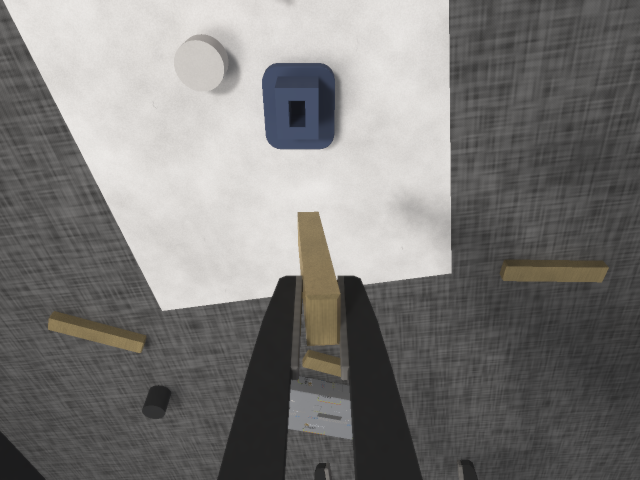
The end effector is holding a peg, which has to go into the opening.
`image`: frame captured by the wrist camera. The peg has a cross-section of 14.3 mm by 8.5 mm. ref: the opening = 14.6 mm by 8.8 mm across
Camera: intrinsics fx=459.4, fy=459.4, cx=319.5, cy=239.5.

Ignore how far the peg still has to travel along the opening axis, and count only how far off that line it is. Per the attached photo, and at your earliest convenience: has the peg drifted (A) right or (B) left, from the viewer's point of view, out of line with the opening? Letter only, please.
A
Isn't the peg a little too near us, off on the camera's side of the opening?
No
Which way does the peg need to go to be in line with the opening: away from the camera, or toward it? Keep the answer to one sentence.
It needs to go toward the camera.
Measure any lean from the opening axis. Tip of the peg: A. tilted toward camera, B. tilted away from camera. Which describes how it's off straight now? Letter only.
B
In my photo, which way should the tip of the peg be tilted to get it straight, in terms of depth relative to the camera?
Toward the camera
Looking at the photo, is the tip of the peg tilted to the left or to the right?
To the left.
